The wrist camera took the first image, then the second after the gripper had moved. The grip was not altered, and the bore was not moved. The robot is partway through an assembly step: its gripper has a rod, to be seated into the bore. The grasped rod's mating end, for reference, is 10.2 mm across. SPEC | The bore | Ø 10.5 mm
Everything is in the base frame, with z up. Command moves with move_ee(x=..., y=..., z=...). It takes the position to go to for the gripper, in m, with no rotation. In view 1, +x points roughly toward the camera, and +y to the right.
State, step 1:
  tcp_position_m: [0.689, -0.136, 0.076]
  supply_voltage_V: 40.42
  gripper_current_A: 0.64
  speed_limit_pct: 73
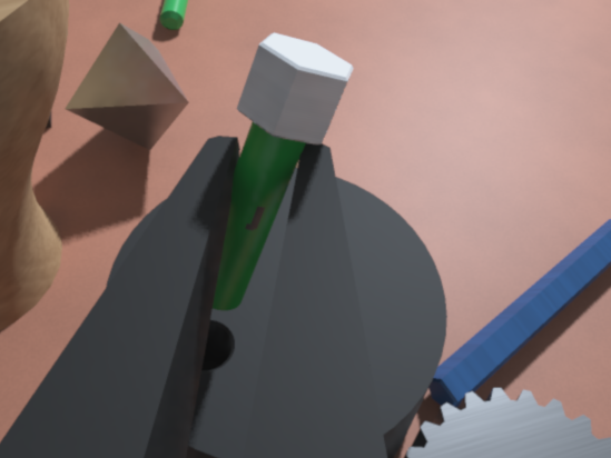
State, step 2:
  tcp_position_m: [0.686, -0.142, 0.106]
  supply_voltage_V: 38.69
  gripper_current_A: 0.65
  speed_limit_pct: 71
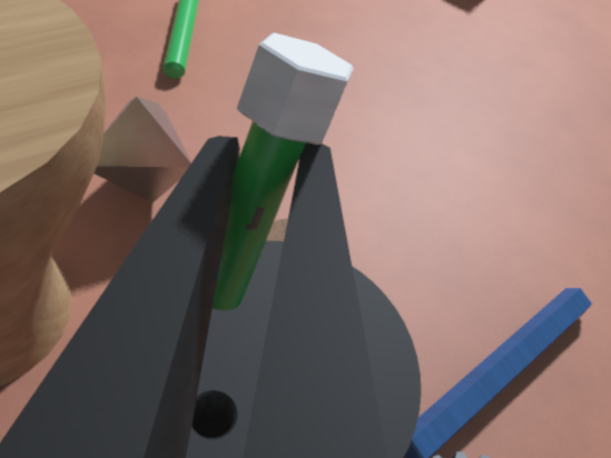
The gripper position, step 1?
[0.689, -0.136, 0.076]
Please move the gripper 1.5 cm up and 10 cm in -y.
move_ee(x=0.686, y=-0.242, z=0.121)
